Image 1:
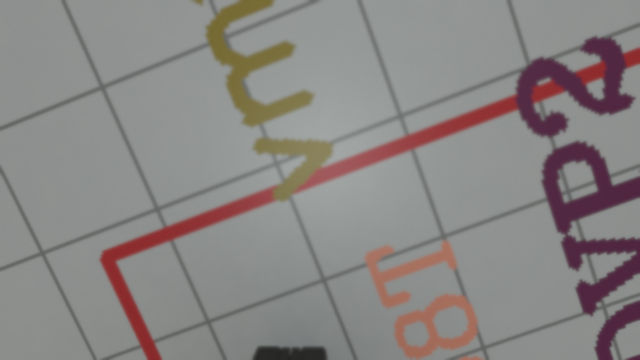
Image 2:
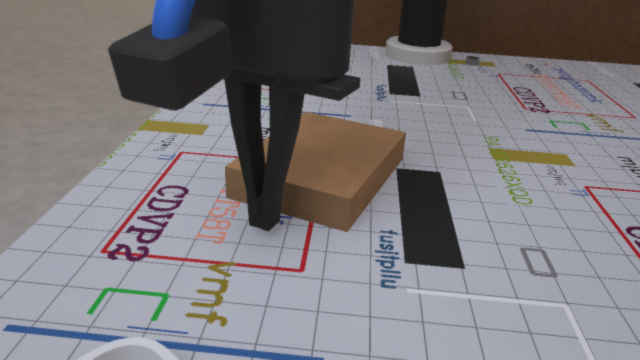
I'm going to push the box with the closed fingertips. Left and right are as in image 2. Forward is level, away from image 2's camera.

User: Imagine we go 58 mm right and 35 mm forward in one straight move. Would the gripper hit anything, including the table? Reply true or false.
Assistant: true
